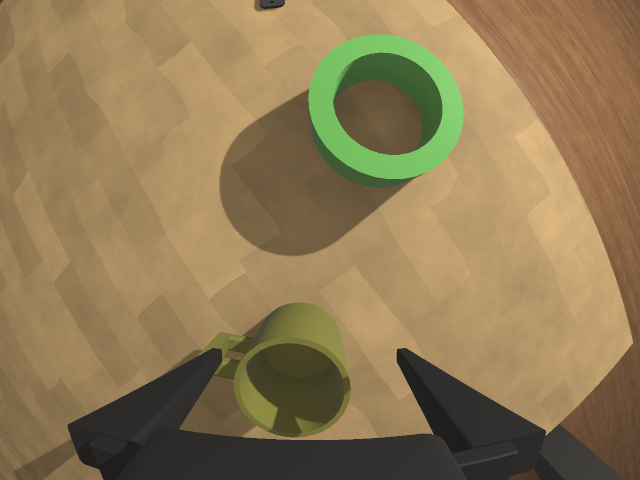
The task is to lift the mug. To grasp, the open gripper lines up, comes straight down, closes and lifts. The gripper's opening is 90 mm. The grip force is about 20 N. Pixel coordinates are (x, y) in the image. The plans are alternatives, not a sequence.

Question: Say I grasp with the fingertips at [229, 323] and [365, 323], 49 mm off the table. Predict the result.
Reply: It slips out as the fingers close.

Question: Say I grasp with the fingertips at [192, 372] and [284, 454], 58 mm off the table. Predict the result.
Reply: The fingers miss it, and close on air.

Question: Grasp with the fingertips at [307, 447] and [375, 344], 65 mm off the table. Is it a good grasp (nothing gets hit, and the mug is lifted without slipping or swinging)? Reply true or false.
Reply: false

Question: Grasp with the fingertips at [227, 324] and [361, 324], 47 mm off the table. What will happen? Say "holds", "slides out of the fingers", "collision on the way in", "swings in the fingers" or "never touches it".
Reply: slides out of the fingers

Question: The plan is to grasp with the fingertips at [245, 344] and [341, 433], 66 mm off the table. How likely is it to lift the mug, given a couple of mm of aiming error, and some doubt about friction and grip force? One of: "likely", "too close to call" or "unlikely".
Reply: likely

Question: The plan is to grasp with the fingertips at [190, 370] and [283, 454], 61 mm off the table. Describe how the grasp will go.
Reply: The fingers miss it, and close on air.

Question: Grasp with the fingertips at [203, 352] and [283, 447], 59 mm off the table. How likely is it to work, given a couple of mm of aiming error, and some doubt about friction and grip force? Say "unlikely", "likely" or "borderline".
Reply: borderline

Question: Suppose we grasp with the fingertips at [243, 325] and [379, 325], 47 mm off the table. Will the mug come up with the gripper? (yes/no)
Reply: no
